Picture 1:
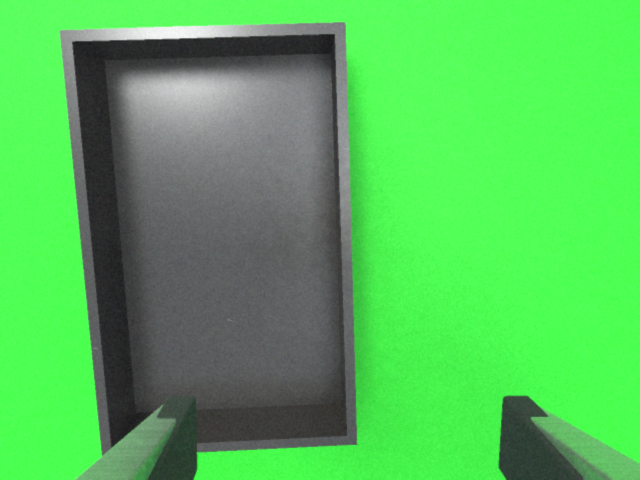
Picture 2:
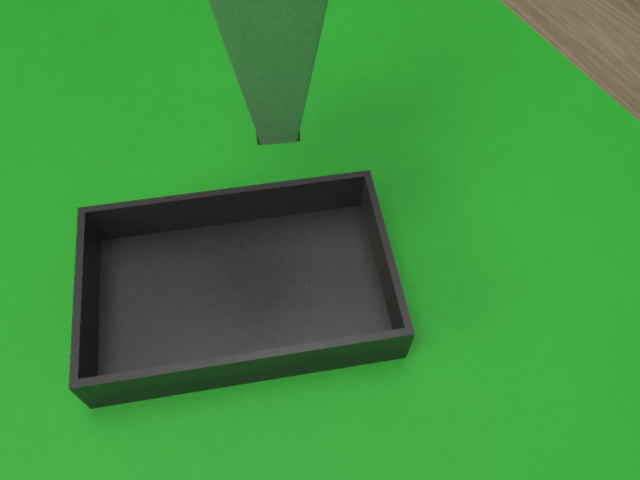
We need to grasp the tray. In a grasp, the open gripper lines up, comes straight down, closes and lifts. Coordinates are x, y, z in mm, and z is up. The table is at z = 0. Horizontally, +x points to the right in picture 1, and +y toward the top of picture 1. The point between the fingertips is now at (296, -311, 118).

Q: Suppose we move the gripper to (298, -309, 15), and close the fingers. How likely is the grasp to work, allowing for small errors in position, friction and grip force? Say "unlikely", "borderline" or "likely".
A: likely
